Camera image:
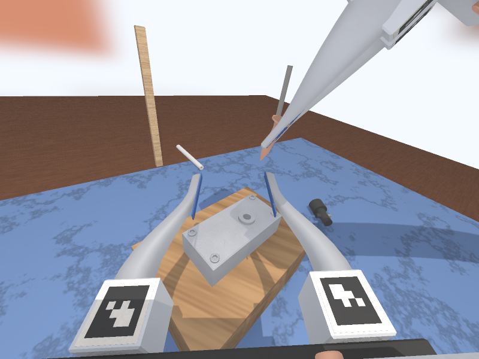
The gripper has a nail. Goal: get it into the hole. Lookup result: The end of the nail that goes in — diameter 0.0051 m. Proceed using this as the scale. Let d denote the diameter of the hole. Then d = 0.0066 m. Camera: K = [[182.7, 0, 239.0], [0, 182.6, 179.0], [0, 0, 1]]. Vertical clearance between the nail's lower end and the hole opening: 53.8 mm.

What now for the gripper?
Swing the nail's top 13° to the left and 6° away from the viewer, pivoting on its lower end. Move the nail 1 mm to the left and 2 mm toward the viewer. Then push it straight in.
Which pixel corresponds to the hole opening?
[247, 216]
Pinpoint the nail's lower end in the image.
[260, 160]
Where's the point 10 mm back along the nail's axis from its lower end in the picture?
[266, 148]
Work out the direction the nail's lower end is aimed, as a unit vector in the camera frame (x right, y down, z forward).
[-0.32, 0.69, 0.65]
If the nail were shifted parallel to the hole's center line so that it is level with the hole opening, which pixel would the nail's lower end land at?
[248, 215]
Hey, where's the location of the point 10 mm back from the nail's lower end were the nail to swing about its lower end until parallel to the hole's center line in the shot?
[263, 147]
